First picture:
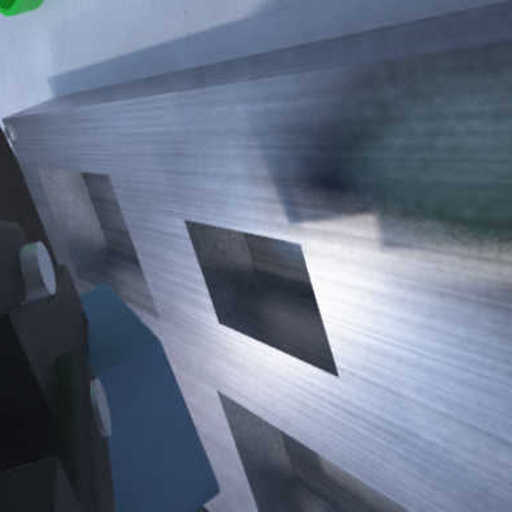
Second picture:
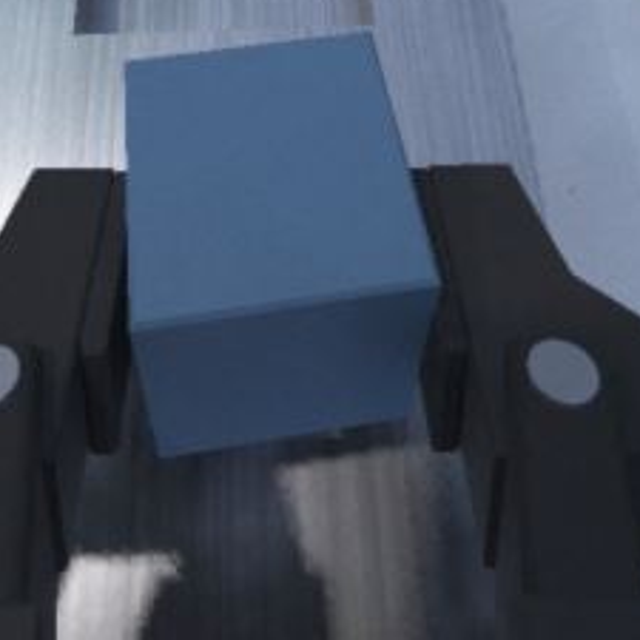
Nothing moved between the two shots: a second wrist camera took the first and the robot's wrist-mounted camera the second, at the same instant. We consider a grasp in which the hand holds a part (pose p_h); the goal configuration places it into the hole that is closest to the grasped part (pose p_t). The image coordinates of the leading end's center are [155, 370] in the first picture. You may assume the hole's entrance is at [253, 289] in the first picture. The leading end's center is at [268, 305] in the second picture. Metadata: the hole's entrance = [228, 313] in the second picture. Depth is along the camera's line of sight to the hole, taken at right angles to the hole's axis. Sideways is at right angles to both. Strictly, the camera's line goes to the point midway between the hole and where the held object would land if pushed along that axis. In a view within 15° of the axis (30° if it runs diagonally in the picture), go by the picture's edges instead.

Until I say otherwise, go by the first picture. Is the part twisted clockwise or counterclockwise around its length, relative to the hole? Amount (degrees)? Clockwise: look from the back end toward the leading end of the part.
counterclockwise, 5.7 degrees

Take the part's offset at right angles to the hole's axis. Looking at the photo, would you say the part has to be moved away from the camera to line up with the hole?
Yes

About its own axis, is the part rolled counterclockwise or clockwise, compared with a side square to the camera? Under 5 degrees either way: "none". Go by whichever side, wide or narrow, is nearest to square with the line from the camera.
clockwise

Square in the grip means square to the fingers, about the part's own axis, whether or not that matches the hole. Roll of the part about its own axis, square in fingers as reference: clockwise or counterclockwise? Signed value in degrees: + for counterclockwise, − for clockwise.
+7.7

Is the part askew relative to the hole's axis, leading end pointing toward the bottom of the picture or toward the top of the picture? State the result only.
down

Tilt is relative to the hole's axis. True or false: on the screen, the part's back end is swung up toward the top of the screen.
True

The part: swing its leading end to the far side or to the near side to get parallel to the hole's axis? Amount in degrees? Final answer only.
far side, 11.9 degrees

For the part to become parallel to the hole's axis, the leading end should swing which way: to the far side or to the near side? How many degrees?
far side, 11.9 degrees
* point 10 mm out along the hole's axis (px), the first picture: [221, 320]
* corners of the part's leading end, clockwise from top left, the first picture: [107, 284], [160, 340], [219, 486], [151, 391]
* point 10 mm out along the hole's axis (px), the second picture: [226, 302]
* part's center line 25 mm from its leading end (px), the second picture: [266, 172]
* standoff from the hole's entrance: 2.8 cm
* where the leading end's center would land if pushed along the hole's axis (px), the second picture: [264, 336]
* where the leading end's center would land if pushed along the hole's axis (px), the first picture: [258, 273]
